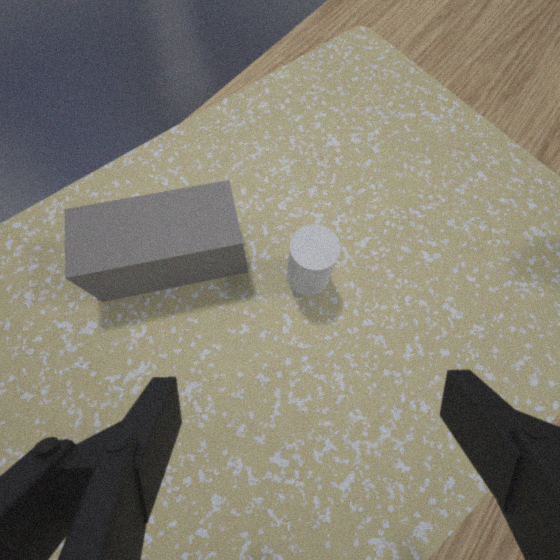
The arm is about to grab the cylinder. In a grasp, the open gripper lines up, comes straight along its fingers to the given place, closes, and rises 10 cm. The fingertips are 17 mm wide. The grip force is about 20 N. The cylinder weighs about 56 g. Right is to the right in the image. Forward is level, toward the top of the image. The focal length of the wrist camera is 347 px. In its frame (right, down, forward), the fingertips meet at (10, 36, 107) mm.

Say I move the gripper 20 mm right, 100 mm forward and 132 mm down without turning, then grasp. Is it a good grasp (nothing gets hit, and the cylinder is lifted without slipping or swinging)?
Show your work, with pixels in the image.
Open fingertips: (263, 267) and (368, 265)
Their height above the table: 41 mm
Way in: clear.
The fingers overlap it by 20 mm from their tips.
Width at the pads: 36 mm
Once gripped, the pads press on it about 5° from head-on.
Weight: about 56 g
Center of mass: (311, 262)
The pads can hold that.
Answer: Yes.

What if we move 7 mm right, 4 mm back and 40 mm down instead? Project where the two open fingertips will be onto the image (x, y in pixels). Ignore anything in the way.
(220, 413) and (416, 407)
